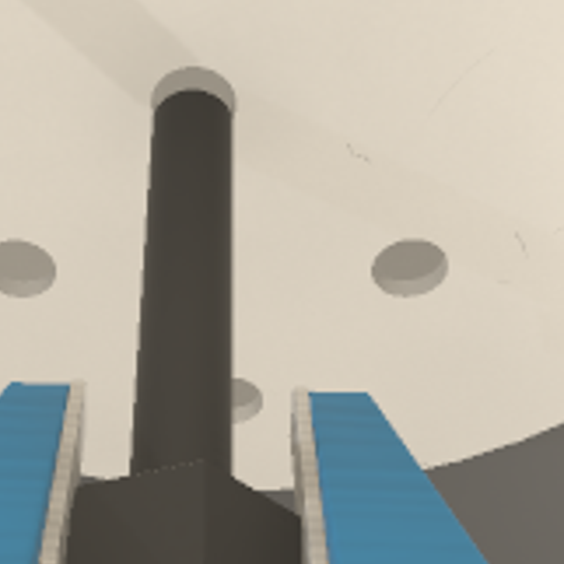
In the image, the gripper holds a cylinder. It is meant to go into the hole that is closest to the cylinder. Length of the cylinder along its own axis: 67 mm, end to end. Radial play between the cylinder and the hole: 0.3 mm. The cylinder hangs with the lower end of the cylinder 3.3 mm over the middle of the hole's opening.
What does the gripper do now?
It's lined up and straight, so slide it straight in.
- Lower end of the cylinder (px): x=192, y=124
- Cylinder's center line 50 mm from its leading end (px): x=179, y=519
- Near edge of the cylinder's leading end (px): x=193, y=89
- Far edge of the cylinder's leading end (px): x=191, y=156
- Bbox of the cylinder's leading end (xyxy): [152, 89, 232, 156]
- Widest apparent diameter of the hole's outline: 86 px
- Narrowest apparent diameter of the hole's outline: 72 px
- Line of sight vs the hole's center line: 35°
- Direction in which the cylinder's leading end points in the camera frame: [0.02, -0.77, 0.64]
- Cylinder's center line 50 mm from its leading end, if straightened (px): x=181, y=519
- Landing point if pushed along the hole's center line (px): x=193, y=104
